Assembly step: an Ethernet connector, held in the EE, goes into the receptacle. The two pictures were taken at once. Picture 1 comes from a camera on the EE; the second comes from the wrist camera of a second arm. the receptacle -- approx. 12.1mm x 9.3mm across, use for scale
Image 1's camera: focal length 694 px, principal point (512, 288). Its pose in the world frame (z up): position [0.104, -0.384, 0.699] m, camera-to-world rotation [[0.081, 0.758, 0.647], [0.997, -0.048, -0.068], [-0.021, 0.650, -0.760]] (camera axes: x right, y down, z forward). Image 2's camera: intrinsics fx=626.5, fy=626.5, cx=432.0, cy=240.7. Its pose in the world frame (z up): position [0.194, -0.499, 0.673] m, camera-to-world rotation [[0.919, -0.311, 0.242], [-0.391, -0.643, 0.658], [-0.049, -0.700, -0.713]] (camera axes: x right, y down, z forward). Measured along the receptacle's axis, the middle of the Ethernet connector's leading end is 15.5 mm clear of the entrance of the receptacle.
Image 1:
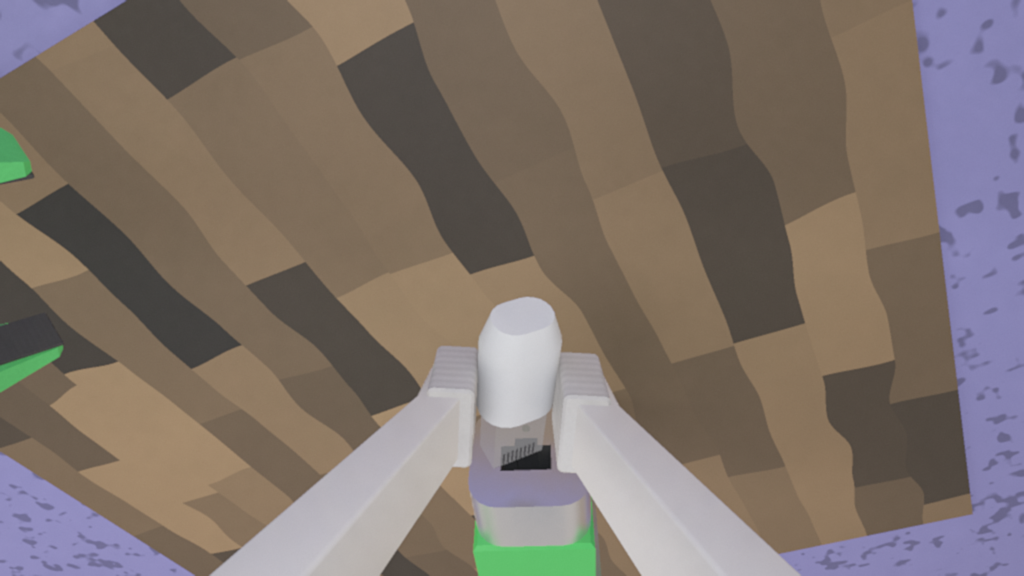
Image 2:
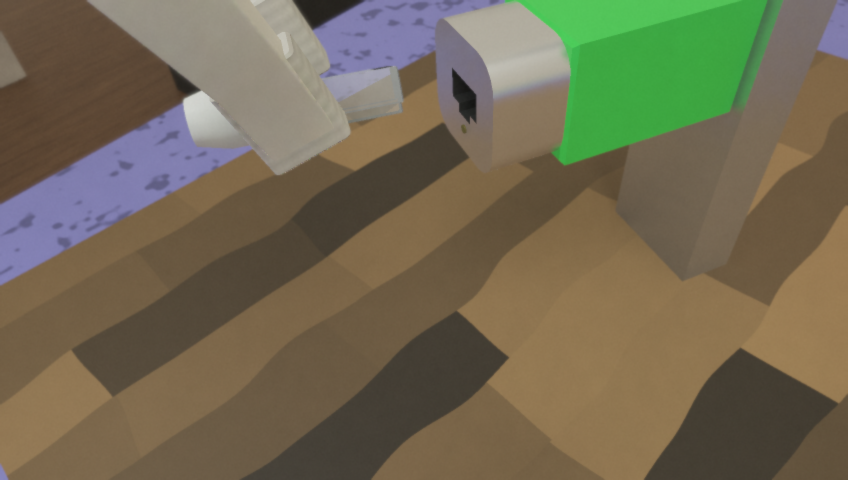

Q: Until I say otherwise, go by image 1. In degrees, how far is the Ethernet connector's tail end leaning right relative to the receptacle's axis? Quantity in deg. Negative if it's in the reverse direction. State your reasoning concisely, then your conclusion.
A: Tip at (510, 448)
30 mm back along its center line: (519, 350)
If it were straight, that would be at (497, 350)
The difference has a component of 21.6 px right
At about 5.33 px/mm, that's 21.6 / 5.33 = 4.1 mm
Its tail end leans asin(4.1 / 30) = 8° that way, so its tip points left
So: 8
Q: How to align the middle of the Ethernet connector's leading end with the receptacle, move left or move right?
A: right
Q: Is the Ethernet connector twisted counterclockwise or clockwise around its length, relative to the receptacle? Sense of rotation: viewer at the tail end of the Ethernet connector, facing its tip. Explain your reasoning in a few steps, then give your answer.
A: Across its tip, its midline runs from (486, 457) to (534, 439)
Matched to the receptacle, that would run from (483, 446) to (537, 449)
So it's rolled about 28° counterclockwise
So: counterclockwise
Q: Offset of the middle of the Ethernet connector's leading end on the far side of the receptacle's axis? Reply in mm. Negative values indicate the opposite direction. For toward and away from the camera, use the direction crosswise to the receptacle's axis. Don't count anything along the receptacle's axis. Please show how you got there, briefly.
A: Image 1: tip at (510, 448), receptacle at (525, 457)
Image 2: tip at (396, 83), receptacle at (464, 95)
Let g be the gap along the axis, d the offset away from image 1's camera, and s the offset to the right in image 1
s ≈ -3.1 mm
In image 1 it looks 2.4 mm out along the axis: 0.59 g + 0.81 d + 0.01 s = 2.4
In image 2 it looks 12.2 mm out along the axis: 0.94 g + 0.17 d + 0.31 s = 12.2
Solving: g = 15.5 mm, d = -8.3 mm
So: -8.3
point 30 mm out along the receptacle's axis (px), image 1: (516, 372)
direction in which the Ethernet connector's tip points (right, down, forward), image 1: [-0.06, 0.76, 0.65]
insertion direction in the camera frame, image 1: [0.08, 0.76, 0.65]
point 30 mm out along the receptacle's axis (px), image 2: (328, 133)
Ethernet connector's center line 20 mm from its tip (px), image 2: (293, 102)
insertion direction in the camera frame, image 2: [0.92, -0.31, 0.24]
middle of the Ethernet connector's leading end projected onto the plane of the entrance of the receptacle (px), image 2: (468, 63)
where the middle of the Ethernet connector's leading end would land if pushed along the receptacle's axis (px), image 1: (516, 489)
